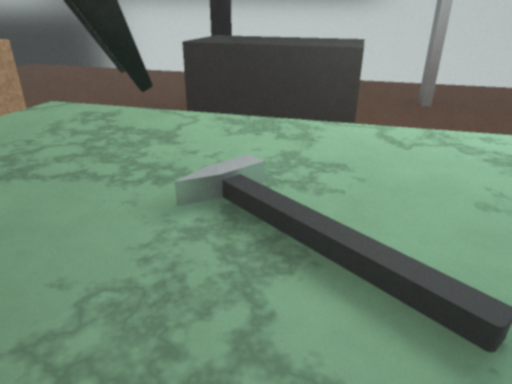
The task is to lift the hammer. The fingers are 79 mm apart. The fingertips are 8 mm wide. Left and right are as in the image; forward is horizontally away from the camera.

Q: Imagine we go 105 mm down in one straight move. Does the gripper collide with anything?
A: Yes.
